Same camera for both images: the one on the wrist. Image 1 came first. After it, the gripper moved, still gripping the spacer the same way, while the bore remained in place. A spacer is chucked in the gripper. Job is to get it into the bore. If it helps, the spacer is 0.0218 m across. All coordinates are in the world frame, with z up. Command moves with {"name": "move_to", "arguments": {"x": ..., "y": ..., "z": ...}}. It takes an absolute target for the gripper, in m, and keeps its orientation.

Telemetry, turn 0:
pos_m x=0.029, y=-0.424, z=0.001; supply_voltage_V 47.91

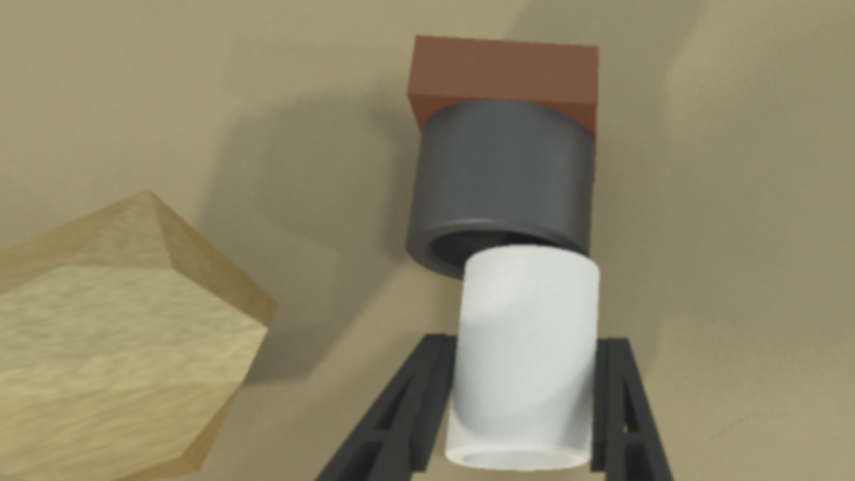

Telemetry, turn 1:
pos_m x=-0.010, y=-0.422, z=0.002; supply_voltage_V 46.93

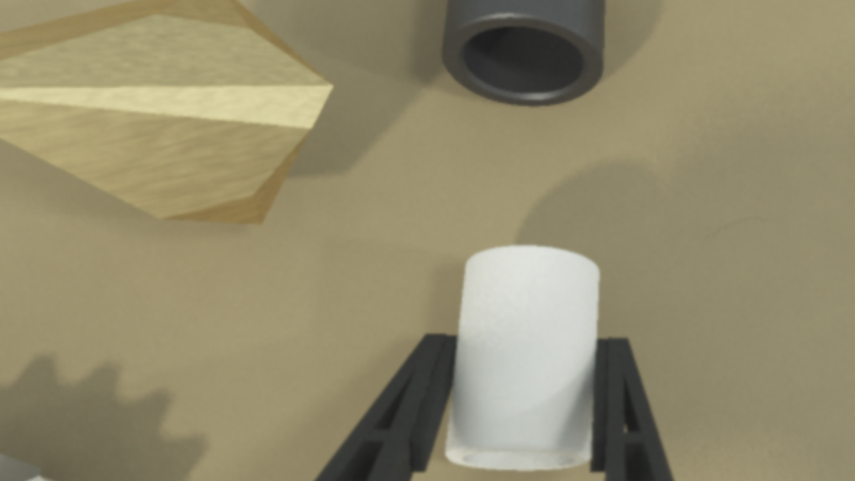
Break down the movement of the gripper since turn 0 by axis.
x=-0.039, y=0.002, z=0.001
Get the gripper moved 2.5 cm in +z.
{"name": "move_to", "arguments": {"x": -0.010, "y": -0.422, "z": 0.027}}
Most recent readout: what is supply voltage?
46.93 V
